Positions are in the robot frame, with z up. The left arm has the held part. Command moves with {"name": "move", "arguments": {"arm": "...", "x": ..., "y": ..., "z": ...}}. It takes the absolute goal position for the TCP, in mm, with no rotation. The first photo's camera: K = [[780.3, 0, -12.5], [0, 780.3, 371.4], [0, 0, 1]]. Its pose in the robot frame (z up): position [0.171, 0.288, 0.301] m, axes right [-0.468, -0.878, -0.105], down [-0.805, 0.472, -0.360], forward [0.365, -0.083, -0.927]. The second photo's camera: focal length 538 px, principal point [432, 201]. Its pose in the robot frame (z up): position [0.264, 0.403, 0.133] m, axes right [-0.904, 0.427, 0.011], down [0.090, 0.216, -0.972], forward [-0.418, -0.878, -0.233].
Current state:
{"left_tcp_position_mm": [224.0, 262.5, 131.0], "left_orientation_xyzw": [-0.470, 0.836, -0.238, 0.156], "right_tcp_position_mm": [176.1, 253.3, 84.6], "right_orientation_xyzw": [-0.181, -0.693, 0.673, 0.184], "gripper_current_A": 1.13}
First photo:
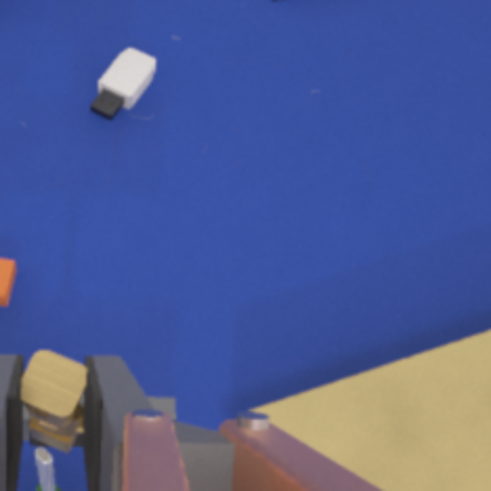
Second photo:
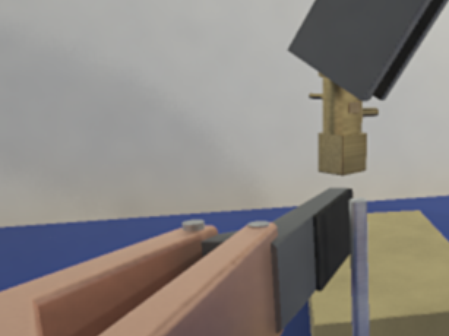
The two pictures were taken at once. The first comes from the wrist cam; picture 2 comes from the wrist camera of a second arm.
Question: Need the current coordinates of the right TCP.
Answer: [176.1, 253.3, 84.6]
